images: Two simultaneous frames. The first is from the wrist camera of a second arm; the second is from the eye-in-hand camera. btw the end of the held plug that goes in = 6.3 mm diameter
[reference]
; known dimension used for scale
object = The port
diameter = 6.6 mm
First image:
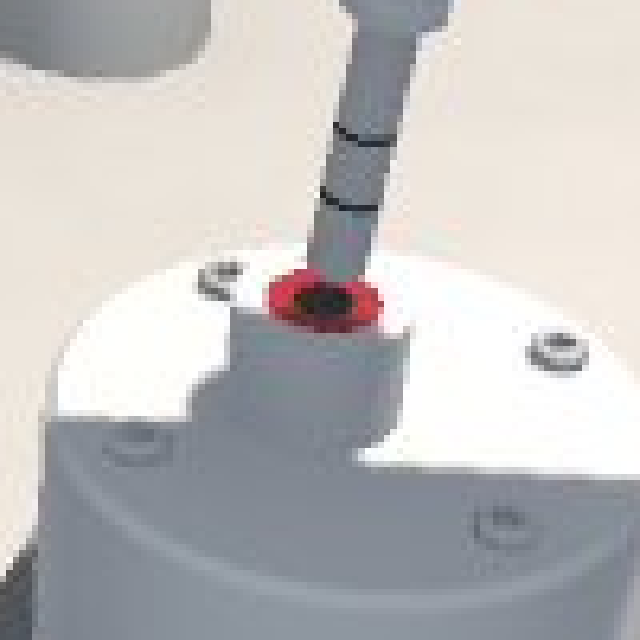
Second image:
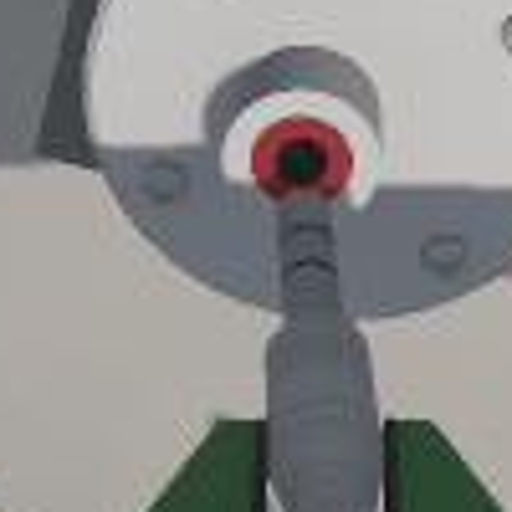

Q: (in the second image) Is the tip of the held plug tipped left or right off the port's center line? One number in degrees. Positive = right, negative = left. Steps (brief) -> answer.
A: Tip at (302, 207)
50 mm back along its center line: (329, 489)
If it were straight, that would be at (280, 488)
The difference has a component of 49.7 px right
At about 11.19 px/mm, that's 49.7 / 11.19 = 4.4 mm
Its rear end leans asin(4.4 / 50) = 5° that way, so its tip points left
Answer: -5
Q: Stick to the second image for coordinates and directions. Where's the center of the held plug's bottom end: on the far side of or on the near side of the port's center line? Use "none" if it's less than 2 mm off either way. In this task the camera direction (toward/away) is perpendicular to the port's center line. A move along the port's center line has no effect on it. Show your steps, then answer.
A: The second image: tip at (302, 207), port at (301, 161)
The first image: tip at (333, 271), port at (323, 300)
Let g be the gap along the axis, d the offset away from the second image's camera, and s the offset to the right in the second image
s ≈ 0.6 mm
In the second image it looks 5.4 mm out along the axis: 0.47 g + 0.88 d = 5.4
In the first image it looks 3.0 mm out along the axis: 0.85 g - 0.53 d + 0.01 s = 3.0
Solving: g = 5.5 mm, d = 3.2 mm
Answer: far side
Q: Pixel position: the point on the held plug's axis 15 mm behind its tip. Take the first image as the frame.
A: (362, 144)
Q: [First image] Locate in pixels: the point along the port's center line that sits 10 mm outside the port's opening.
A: (333, 217)
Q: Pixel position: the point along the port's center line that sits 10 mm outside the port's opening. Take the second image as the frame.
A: (298, 202)
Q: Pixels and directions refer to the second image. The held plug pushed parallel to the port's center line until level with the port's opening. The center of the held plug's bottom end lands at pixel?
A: (304, 185)
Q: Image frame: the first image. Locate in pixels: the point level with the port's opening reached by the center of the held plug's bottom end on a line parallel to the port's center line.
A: (328, 317)
